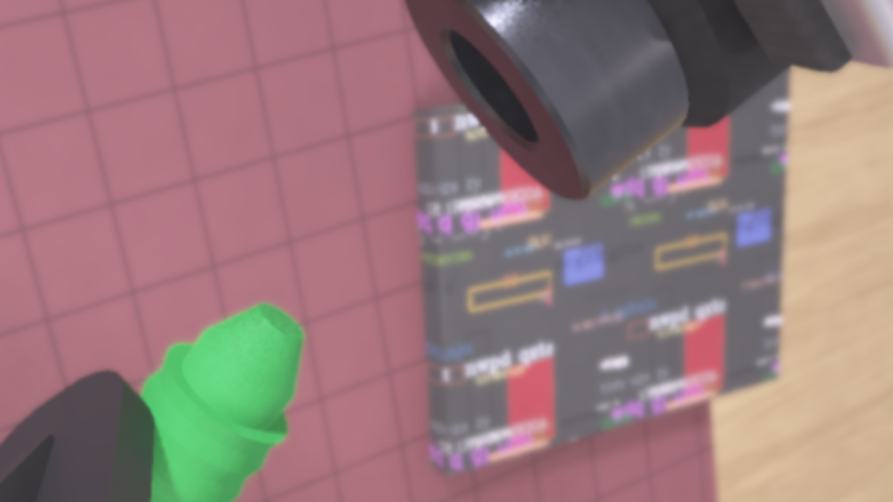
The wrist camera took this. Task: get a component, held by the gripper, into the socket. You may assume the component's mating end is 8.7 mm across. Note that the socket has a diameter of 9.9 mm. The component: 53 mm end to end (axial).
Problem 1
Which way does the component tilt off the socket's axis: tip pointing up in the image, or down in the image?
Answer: up
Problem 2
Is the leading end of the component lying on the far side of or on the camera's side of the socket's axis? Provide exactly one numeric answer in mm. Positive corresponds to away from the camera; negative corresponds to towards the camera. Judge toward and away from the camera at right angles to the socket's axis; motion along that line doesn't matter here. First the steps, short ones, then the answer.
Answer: Tip at (281, 321), socket at (489, 90)
Gap along the axis ≈ 21.5 mm
Pushed straight in, it lands at (506, 140)
Its miss has a component of 16.9 px away from the camera
Scale that way ≈ 3.08 px/mm
Offset = 16.9 / 3.08 = 5.5 mm
Answer: +5.5
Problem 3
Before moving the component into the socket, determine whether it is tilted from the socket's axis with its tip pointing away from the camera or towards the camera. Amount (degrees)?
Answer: towards, 17 degrees
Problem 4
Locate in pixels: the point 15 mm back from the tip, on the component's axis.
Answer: (176, 460)
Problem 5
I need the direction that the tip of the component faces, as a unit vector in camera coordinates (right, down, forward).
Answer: [0.56, -0.74, -0.38]
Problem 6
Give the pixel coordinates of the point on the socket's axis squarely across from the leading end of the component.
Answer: (248, 284)
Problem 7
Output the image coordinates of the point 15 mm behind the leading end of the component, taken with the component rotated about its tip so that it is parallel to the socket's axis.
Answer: (130, 442)
